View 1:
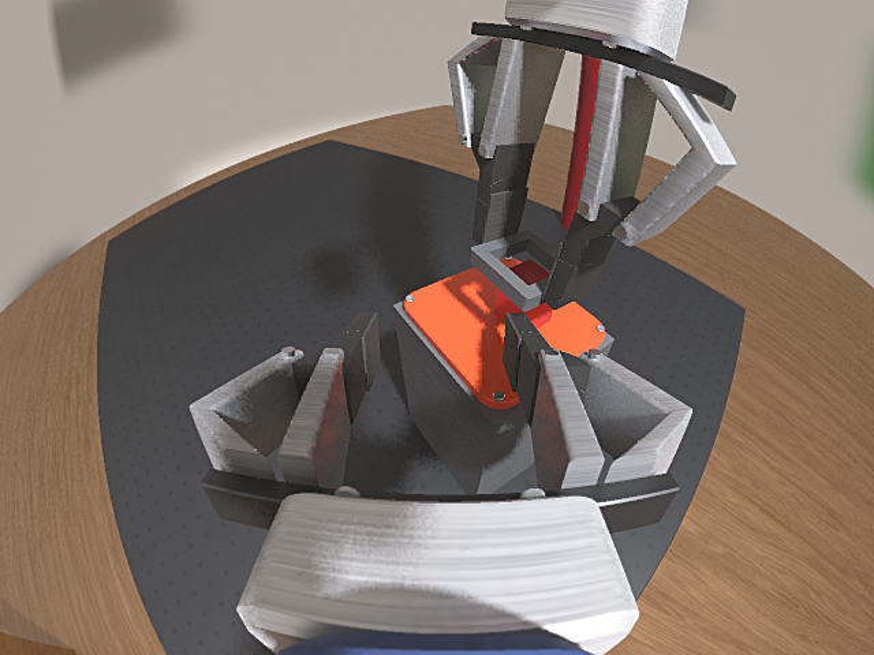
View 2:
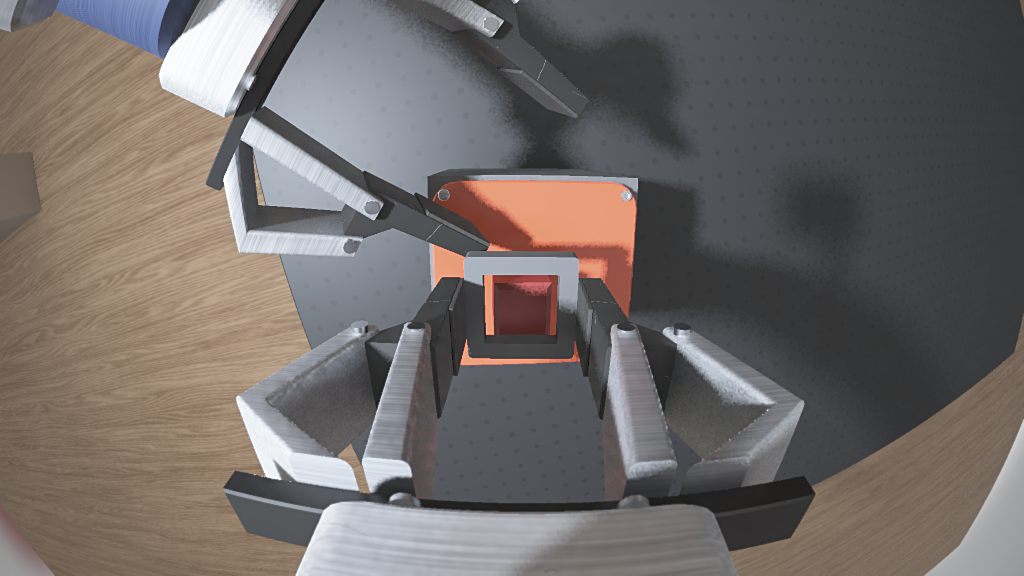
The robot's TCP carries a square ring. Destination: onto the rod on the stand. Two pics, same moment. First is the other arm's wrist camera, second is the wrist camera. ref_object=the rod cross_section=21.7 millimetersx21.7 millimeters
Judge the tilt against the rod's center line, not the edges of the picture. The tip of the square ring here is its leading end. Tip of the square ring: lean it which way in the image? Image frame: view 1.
Right
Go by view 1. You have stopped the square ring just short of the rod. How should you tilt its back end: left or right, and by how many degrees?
Left, 6°
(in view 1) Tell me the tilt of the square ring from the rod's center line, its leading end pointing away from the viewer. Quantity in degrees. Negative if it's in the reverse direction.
1
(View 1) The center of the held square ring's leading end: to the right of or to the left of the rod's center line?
Left
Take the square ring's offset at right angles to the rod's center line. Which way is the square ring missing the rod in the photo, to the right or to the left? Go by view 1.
It's missing it to the left.
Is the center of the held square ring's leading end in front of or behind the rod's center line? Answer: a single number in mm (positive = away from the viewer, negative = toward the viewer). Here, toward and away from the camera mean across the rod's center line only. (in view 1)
-4.3
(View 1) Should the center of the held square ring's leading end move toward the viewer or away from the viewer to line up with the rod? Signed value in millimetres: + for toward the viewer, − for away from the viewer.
-4.3
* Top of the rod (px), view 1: (530, 273)
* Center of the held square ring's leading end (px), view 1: (525, 272)
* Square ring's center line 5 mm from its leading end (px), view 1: (527, 264)
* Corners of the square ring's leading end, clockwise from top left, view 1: (467, 260), (525, 241), (580, 285), (523, 313)
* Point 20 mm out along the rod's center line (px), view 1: (536, 237)
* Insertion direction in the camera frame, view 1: [0.03, 0.72, 0.70]
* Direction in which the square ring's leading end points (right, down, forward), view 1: [-0.07, 0.68, 0.73]
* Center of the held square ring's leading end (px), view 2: (521, 302)
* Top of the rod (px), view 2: (522, 312)
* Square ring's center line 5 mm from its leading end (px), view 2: (521, 308)
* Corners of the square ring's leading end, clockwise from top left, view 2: (465, 250), (576, 251), (571, 349), (470, 348)
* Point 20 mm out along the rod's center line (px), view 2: (528, 333)
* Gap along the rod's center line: 3.0 mm
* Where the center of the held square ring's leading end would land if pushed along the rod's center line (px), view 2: (520, 299)
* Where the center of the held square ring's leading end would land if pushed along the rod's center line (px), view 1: (524, 277)
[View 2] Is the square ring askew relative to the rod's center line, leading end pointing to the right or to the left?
Right
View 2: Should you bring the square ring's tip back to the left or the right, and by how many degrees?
The left, 6°
